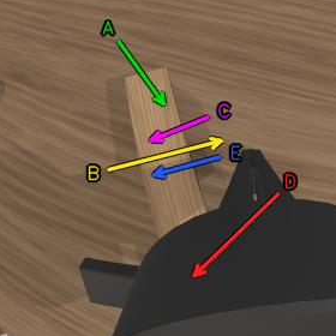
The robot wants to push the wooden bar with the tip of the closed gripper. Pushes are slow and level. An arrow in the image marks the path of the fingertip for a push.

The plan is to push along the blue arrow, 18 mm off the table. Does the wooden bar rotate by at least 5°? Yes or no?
Yes
